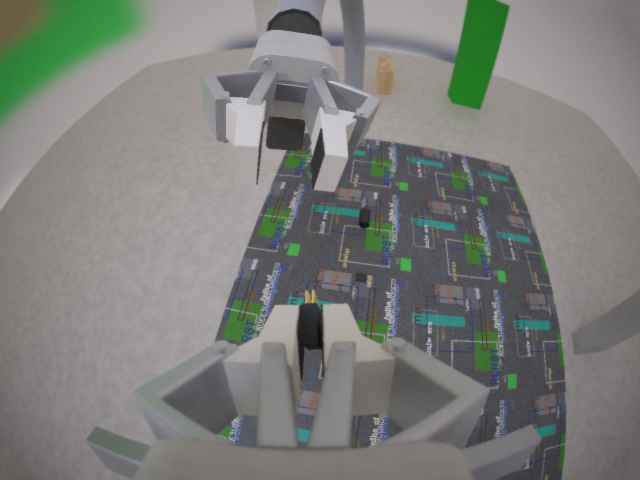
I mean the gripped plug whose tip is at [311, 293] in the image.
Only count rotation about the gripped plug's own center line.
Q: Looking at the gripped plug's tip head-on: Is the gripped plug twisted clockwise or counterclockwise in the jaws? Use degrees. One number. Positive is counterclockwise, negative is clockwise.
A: -9
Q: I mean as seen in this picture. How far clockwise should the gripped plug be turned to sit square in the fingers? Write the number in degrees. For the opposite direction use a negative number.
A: 9
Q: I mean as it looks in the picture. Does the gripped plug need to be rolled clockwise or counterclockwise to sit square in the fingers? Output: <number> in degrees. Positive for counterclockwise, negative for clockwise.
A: -9
